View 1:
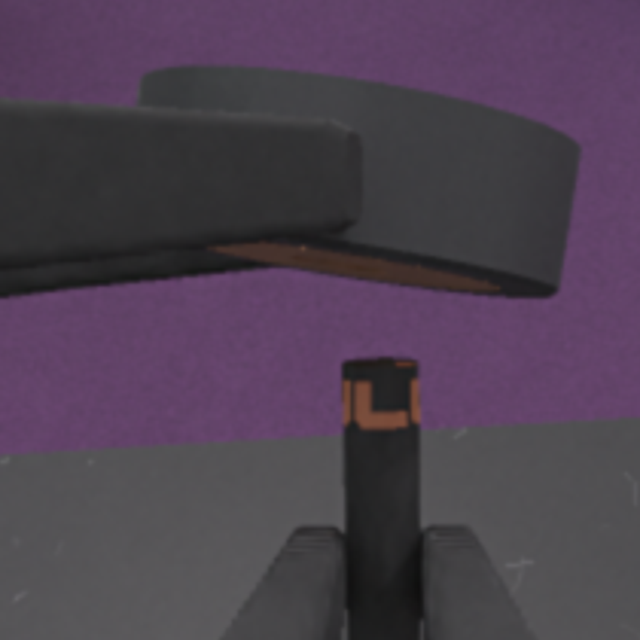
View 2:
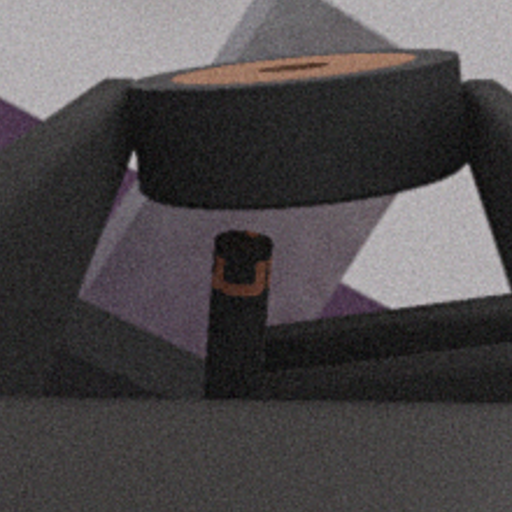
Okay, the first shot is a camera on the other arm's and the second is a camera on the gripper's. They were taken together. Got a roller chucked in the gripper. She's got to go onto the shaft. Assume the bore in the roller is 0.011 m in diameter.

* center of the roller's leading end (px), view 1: (338, 264)
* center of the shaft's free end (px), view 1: (380, 362)
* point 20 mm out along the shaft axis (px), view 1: (377, 193)
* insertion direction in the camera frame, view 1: [0.02, 0.99, 0.13]
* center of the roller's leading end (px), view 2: (303, 175)
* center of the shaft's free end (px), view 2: (243, 240)
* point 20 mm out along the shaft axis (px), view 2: (253, 116)
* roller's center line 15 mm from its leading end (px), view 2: (294, 77)
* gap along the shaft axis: 12 mm
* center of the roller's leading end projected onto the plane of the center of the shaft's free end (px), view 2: (297, 251)
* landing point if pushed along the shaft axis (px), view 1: (340, 371)
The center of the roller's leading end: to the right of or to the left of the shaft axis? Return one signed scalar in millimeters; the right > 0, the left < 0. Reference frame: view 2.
8
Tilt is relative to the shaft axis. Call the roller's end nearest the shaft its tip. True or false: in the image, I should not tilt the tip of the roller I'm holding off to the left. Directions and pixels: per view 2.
False
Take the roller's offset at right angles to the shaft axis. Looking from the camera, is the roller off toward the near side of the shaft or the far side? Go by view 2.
Near side
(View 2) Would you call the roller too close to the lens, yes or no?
Yes
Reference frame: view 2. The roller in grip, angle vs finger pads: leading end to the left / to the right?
right
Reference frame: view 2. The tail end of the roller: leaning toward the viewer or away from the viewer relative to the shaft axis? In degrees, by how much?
away, 7.4°
